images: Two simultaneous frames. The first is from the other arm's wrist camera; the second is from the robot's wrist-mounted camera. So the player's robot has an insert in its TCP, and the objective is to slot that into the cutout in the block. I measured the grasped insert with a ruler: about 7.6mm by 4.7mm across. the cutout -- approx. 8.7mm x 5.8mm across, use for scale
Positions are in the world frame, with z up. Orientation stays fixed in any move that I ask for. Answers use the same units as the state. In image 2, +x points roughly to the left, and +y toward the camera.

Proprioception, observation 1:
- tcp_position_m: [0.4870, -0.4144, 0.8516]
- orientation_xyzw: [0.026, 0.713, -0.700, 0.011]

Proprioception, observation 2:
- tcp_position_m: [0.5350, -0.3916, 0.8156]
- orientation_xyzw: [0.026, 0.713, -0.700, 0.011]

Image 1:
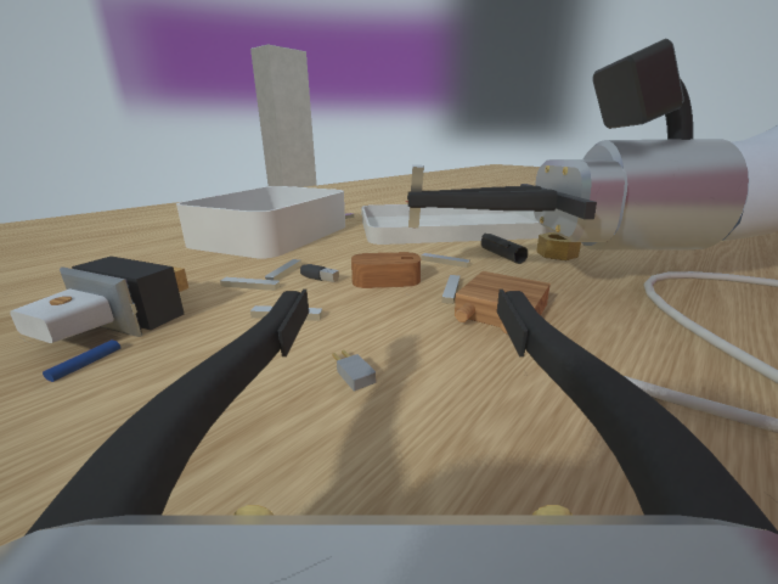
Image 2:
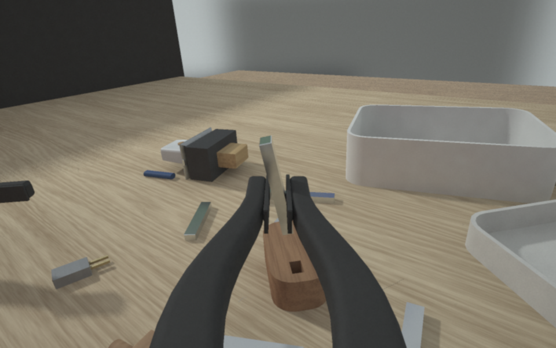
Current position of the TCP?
[0.5350, -0.3916, 0.8156]

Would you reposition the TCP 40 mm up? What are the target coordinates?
[0.5350, -0.3916, 0.8556]
